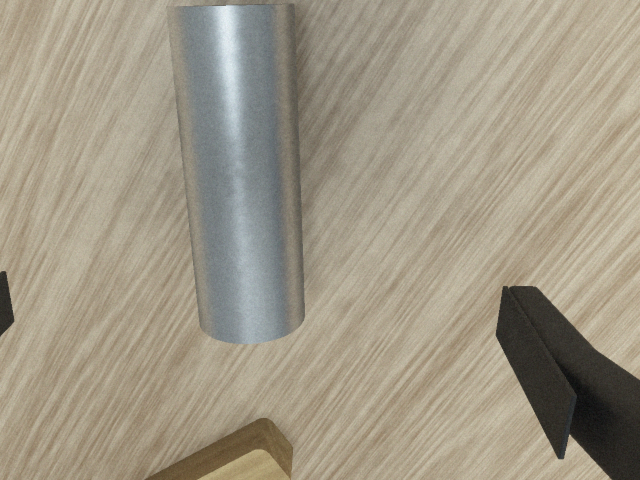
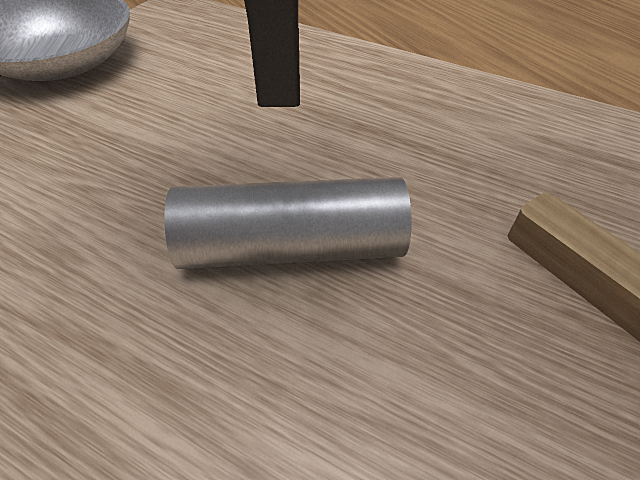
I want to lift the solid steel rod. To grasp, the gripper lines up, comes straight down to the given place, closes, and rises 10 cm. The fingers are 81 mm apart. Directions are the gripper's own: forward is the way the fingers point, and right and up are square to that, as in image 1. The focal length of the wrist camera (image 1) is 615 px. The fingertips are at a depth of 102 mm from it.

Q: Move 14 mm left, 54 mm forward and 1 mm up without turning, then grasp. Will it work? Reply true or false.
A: false

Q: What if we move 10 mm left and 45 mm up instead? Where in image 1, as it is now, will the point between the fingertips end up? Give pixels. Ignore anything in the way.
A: (183, 14)

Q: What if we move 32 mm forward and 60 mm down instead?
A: (270, 459)

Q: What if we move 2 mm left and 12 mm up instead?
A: (239, 238)
